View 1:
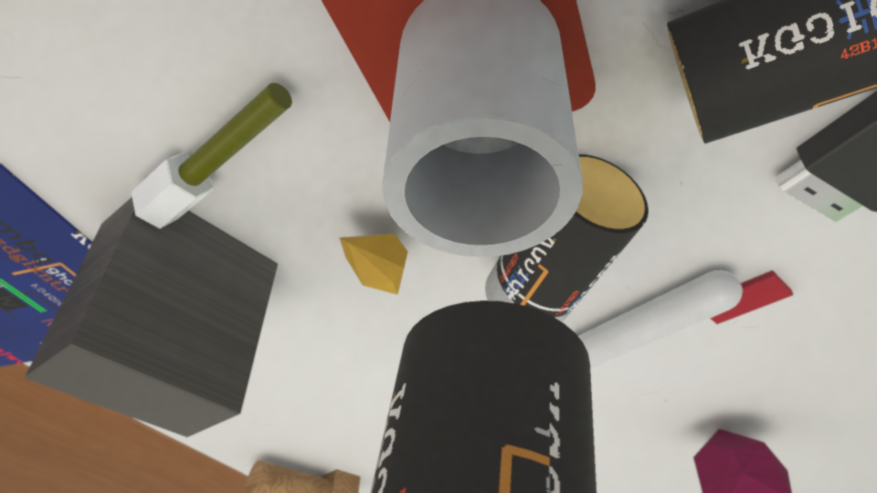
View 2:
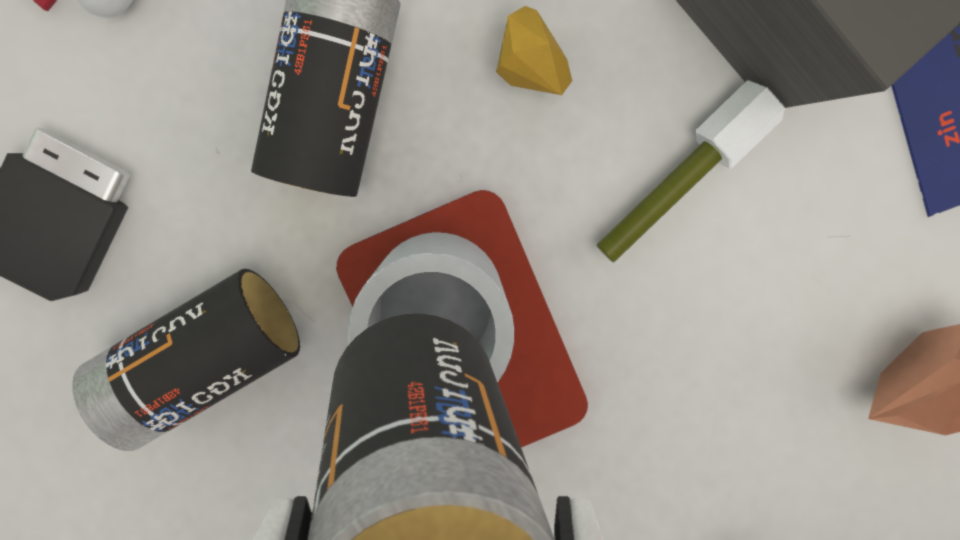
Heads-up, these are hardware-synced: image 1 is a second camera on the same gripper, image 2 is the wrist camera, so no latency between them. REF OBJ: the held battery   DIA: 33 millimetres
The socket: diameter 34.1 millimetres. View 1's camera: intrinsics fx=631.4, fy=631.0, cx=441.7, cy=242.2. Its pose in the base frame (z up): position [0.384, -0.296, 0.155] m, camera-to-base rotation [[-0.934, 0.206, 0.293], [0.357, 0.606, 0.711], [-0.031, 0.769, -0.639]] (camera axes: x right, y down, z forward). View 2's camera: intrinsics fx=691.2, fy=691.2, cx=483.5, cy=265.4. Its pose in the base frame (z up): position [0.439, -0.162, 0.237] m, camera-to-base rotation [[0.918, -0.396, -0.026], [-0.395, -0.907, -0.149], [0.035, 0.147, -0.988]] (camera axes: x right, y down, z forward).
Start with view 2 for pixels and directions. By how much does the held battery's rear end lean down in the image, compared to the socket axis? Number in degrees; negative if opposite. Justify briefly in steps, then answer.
Leading end at [414, 388]
30 mm back along its center line: [422, 469]
If it were straight, that would be at [402, 448]
The difference has a component of 23.1 px down in the image
At about 5.82 px/mm, that's 23.1 / 5.82 = 4.0 mm
Its rear end leans asin(4.0 / 30) = 8° that way, so its leading end points up in the image
Answer: 8

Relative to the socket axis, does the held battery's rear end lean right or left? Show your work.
Leading end at [414, 388]
30 mm back along its center line: [422, 469]
If it were straight, that would be at [402, 448]
The difference has a component of 19.6 px right
At about 6.16 px/mm, that's 19.6 / 6.16 = 3.2 mm
Its rear end leans asin(3.2 / 30) = 6° that way, so its leading end points left
Answer: right

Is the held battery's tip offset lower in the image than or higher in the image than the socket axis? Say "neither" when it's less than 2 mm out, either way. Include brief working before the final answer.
Leading end at [414, 388], socket at [431, 335]
Gap along the axis ≈ 41.5 mm
Pushed straight in, it lands at [424, 337]
Its miss has a component of 2.6 px down in the image
Scale that way ≈ 3.69 px/mm
Offset = 2.6 / 3.69 = 0.7 mm
Answer: neither
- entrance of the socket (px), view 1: [481, 196]
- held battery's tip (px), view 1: [494, 362]
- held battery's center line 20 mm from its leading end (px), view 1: [485, 466]
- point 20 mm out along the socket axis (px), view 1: [482, 268]
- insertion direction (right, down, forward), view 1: [0.03, -0.77, 0.64]
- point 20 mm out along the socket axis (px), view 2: [428, 356]
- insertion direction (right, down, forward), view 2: [-0.04, -0.15, 0.99]
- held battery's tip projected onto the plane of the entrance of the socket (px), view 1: [490, 194]
